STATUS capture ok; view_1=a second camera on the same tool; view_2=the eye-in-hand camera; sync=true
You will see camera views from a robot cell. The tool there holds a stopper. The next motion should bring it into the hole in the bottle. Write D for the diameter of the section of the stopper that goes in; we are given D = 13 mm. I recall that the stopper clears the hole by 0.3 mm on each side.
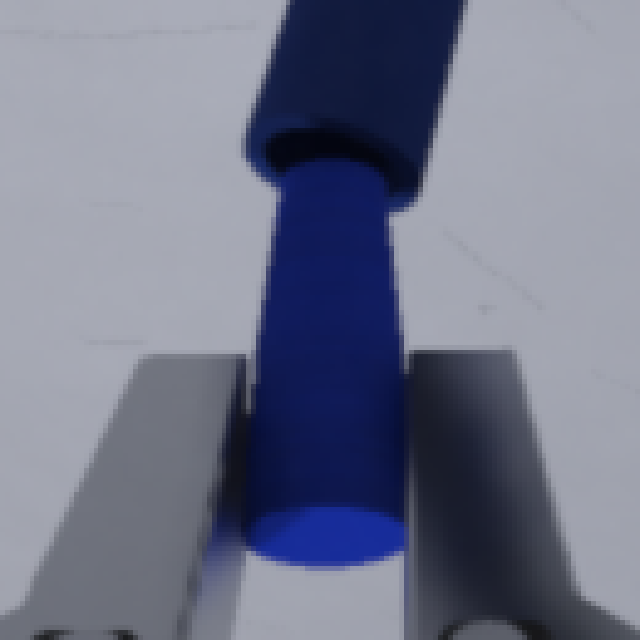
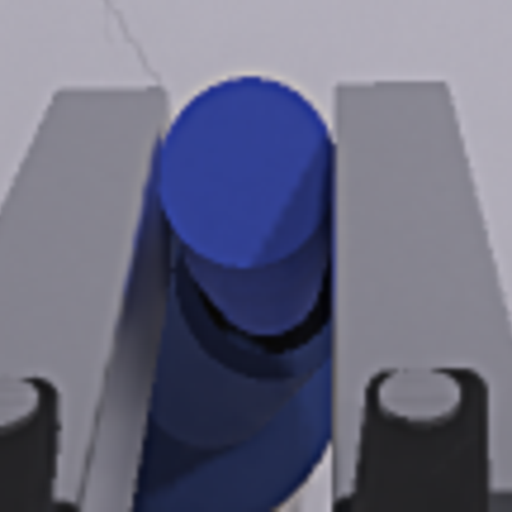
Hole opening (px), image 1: (331, 167)
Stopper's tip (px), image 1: (332, 186)
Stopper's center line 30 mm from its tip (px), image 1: (326, 526)
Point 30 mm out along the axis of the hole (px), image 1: (241, 490)
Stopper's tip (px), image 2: (266, 273)
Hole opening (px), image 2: (269, 270)
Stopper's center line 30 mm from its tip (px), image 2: (247, 172)
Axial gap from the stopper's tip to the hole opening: 2 mm
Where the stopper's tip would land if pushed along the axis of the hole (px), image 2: (261, 280)
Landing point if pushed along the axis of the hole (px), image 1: (338, 164)
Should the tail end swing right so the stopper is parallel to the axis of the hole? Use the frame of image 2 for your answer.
Yes
